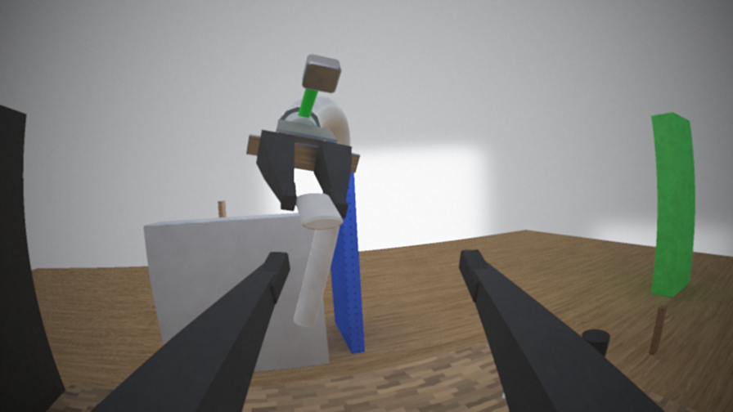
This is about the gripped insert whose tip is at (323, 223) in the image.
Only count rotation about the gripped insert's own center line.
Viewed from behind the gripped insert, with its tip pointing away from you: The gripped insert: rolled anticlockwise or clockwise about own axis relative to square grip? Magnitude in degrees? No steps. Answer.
10 degrees clockwise
